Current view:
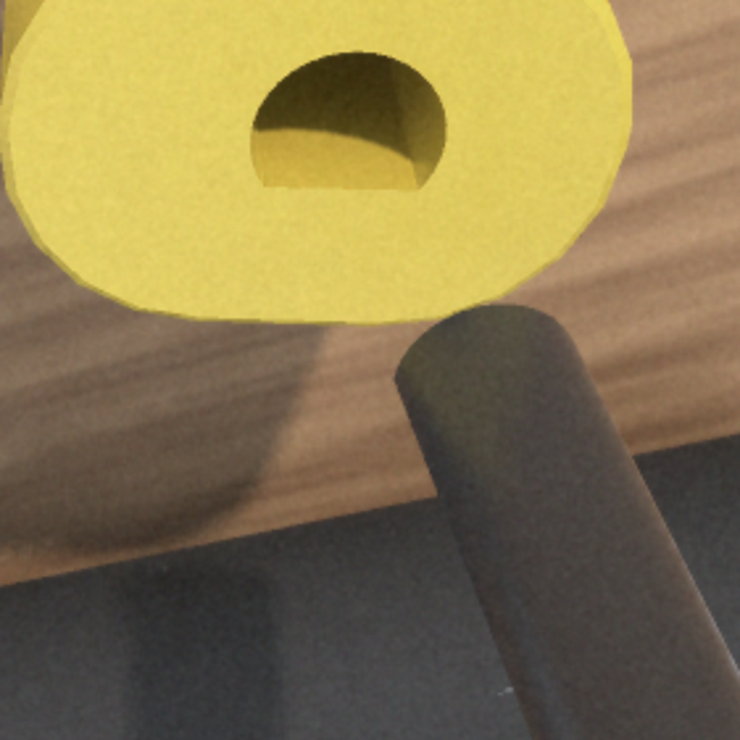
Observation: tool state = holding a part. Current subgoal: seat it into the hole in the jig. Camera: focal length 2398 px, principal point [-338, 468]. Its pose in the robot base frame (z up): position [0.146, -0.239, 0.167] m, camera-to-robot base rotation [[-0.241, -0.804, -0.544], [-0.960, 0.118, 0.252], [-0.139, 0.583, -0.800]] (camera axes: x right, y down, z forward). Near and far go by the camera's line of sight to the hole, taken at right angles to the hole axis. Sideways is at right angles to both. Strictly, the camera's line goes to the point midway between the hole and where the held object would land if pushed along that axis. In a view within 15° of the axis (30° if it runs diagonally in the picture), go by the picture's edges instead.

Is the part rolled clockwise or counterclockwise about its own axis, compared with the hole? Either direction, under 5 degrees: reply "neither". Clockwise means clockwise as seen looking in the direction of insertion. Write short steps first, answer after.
Across its tip, its midline runs from [433, 427] to [538, 331]
Matched to the hole, that would run from [474, 437] to [496, 320]
So it's rolled about 37° clockwise
Answer: clockwise
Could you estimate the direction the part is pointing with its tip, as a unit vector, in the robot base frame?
[0.05, 0.11, -0.99]
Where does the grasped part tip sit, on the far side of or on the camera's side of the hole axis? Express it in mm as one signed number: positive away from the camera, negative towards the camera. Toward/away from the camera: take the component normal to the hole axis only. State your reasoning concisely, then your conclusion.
Tip at [485, 380], hole at [347, 138]
Gap along the axis ≈ 10.9 mm
Pushed straight in, it lands at [460, 277]
Its miss has a component of 160.9 px away from the camera
Scale that way ≈ 14.9 px/mm
Offset = 160.9 / 14.9 = 10.8 mm
Answer: 10.8
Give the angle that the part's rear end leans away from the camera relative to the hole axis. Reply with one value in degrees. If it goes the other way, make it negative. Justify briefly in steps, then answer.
If it were straight, the part would be seen about 35° from end-on
It's seen about 39° from end-on
Its rear end leans 39 - 35 = 4° away from the camera, so its tip points towards the camera
Answer: 4
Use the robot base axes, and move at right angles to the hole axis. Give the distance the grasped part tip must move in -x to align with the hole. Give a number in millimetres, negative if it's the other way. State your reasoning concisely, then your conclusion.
Move right ≈ -4.4 mm, along [0.11, -0.99, 0.00]
Move away from the camera ≈ -10.8 mm, along [-0.99, -0.11, 0.00]
x: -4.4 × 0.11 + -10.8 × -0.99 = 10.2 mm
Answer: -10.2
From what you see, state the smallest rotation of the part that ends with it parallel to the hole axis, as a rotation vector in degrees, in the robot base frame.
[-6, 3, 0]
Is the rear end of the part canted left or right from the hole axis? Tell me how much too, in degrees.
right, 6 degrees
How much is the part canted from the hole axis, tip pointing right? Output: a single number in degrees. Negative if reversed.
-6
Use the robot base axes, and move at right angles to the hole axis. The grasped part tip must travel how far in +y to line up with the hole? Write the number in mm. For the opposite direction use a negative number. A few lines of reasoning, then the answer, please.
Move right ≈ -4.4 mm, along [0.11, -0.99, 0.00]
Move away from the camera ≈ -10.8 mm, along [-0.99, -0.11, 0.00]
y: -4.4 × -0.99 + -10.8 × -0.11 = 5.5 mm
Answer: 5.5
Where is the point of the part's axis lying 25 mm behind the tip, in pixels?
[619, 686]
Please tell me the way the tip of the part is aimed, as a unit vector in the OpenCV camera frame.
[0.02, -0.60, 0.80]
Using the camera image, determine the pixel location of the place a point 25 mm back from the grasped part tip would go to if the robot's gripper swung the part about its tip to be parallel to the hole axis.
[557, 676]
